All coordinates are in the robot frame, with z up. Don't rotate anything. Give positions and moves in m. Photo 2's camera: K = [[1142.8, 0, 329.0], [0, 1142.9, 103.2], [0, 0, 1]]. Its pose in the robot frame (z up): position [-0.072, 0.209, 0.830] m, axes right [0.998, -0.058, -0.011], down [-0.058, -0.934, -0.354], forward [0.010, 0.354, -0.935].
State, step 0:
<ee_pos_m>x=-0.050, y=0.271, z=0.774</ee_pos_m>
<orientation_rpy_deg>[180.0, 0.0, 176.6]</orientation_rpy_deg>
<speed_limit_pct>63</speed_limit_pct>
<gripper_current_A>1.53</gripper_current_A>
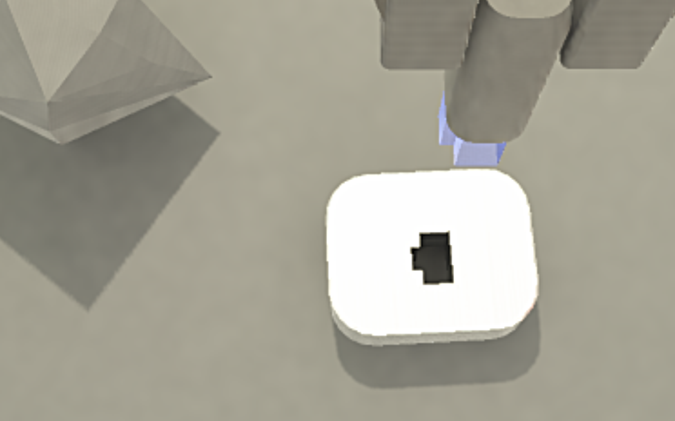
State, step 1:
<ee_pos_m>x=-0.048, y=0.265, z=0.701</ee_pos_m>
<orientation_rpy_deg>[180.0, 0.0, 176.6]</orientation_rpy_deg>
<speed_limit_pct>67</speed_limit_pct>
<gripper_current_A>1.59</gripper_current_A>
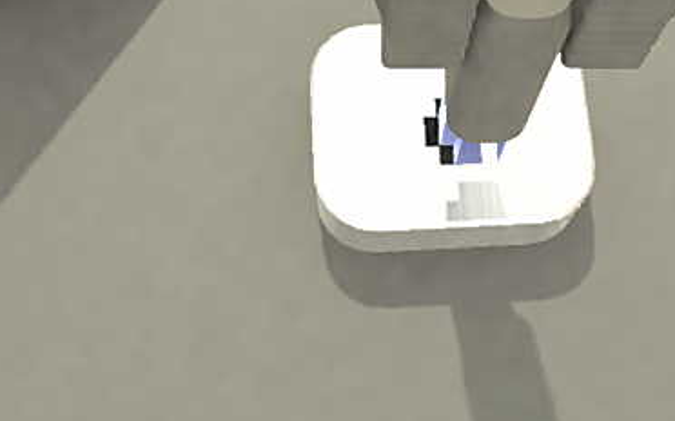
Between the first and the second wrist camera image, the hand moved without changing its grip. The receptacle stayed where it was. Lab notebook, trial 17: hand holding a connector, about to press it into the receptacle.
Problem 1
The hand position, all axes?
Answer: x=-0.048, y=0.265, z=0.701
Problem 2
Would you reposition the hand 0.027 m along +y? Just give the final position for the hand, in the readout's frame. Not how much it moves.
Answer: x=-0.048, y=0.292, z=0.701
